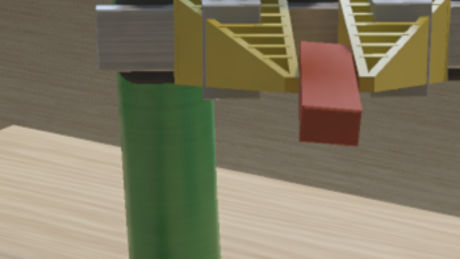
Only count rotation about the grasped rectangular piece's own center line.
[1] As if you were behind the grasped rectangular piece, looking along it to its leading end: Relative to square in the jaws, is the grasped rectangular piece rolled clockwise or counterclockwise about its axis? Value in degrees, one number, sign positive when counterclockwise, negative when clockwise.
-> 4
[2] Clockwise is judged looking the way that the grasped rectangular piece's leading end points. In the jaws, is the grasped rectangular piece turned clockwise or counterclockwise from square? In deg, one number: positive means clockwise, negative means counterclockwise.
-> -4
